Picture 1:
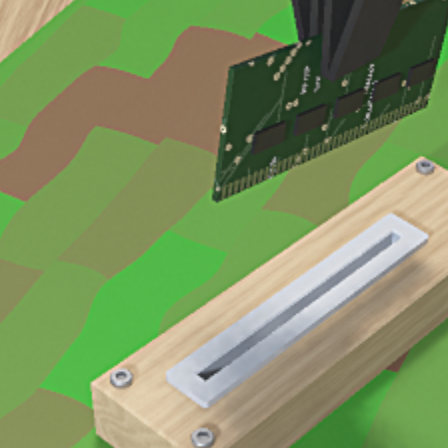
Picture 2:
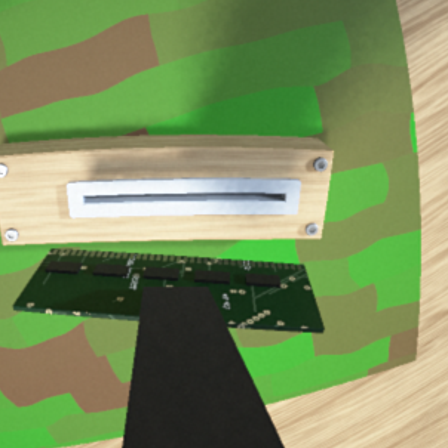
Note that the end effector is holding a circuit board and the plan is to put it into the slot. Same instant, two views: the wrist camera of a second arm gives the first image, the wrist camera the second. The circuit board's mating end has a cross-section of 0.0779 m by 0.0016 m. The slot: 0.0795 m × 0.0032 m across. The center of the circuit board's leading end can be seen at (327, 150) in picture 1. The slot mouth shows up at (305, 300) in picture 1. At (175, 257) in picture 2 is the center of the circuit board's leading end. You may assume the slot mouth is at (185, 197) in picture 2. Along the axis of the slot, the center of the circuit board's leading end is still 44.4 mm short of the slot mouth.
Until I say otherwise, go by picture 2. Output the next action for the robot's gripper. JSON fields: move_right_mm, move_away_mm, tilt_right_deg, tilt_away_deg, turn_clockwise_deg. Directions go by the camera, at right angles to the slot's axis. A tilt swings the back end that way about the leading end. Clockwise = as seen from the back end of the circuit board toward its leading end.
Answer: {"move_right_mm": 6.1, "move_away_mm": -0.6, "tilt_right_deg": 7, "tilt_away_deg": 3, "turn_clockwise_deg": -1}
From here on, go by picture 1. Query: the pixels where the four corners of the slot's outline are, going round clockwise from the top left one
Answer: (197, 372), (392, 230), (401, 236), (206, 378)
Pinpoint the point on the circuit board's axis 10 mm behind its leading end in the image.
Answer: (334, 113)
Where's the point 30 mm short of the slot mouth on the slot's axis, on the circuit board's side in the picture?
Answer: (312, 210)
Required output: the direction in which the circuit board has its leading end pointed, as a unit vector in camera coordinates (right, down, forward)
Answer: [-0.18, 0.69, 0.70]
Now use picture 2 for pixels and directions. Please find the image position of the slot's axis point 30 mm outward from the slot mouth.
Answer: (191, 231)
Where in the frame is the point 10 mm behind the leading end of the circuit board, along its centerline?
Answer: (172, 273)
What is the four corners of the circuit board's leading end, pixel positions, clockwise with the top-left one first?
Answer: (56, 248), (298, 263), (297, 268), (57, 252)
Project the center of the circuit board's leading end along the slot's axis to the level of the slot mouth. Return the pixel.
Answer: (170, 201)
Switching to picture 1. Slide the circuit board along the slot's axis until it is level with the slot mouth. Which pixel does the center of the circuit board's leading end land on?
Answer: (316, 287)
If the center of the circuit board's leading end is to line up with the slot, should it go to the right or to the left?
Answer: left
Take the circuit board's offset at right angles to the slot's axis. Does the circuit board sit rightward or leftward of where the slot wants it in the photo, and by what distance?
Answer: Rightward, 2.6 mm
